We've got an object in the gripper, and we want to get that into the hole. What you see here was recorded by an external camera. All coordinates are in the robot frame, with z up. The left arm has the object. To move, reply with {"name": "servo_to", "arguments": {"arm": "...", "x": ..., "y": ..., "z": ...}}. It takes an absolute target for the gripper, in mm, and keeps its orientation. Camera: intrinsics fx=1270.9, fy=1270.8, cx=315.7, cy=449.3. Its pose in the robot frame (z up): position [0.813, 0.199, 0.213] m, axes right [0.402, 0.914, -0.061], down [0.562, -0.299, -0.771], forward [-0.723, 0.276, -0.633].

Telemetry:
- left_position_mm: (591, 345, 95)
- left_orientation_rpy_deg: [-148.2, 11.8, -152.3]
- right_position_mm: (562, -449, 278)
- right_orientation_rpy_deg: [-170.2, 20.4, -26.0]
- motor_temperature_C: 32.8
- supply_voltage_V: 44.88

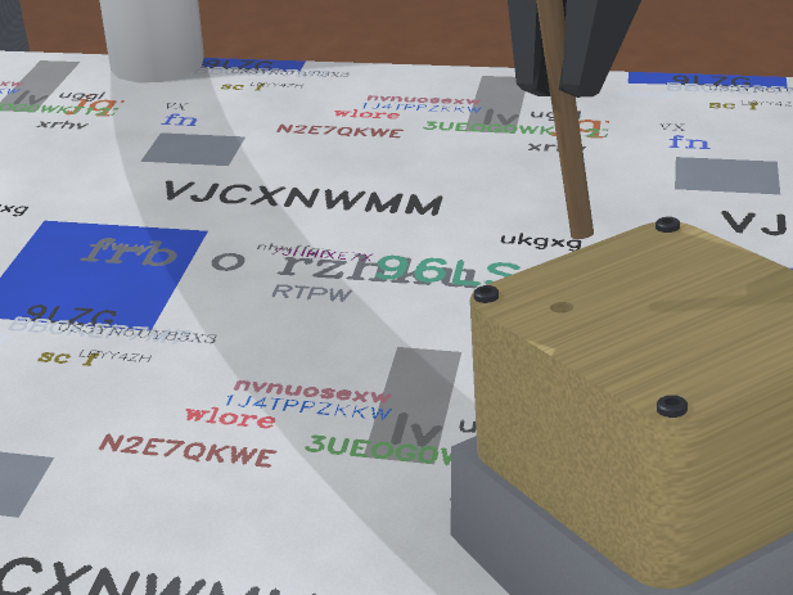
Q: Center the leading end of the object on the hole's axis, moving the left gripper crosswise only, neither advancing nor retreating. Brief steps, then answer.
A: Now at (591, 345, 95)
Move by (-4, -3, 0)
x: 591 - 4 = 587
y: 345 - 3 = 342
z: 95 + 0 = 95
Final answer: {"name": "servo_to", "arguments": {"arm": "left", "x": 587, "y": 342, "z": 95}}
